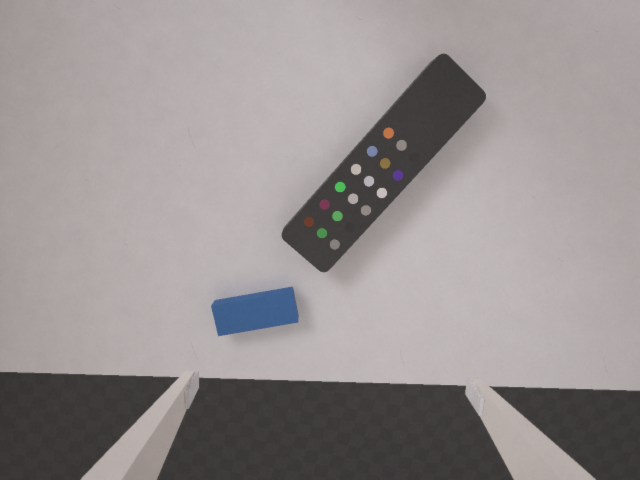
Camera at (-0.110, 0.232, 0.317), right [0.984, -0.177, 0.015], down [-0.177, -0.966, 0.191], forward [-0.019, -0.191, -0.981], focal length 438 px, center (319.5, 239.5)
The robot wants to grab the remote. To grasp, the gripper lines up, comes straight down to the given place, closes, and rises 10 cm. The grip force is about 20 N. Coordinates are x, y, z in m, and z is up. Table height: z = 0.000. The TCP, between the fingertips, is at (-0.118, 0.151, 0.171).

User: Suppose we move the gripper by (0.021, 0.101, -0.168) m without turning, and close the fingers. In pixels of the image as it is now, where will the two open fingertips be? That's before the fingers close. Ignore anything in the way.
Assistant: (256, 120) and (396, 125)

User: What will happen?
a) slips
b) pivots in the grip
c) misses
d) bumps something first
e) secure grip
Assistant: d

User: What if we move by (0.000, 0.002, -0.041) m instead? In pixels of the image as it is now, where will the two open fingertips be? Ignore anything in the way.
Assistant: (221, 330) and (434, 336)

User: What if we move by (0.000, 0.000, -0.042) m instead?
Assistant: (222, 333) and (434, 338)
